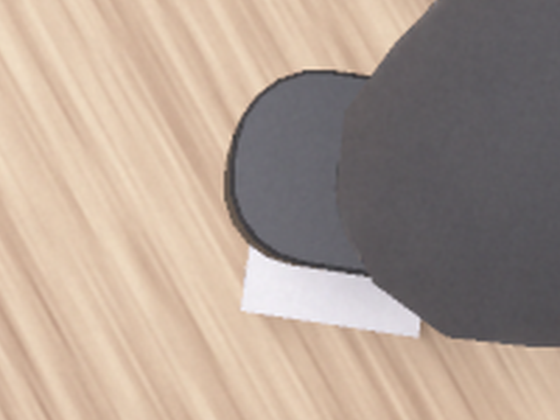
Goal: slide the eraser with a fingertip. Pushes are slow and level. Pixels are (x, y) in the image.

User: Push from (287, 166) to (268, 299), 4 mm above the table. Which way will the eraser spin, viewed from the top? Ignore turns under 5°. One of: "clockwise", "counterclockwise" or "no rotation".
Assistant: counterclockwise
